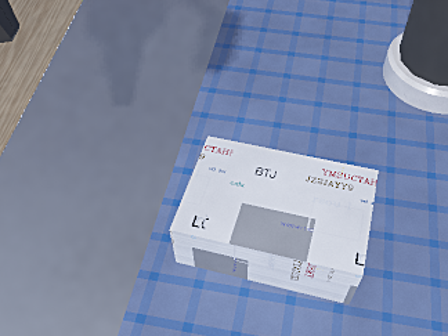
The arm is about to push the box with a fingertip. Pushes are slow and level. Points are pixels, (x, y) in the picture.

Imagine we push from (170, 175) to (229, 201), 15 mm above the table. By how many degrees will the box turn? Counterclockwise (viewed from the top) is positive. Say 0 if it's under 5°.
0

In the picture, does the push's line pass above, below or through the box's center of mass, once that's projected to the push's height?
Through it

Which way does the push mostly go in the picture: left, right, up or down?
right
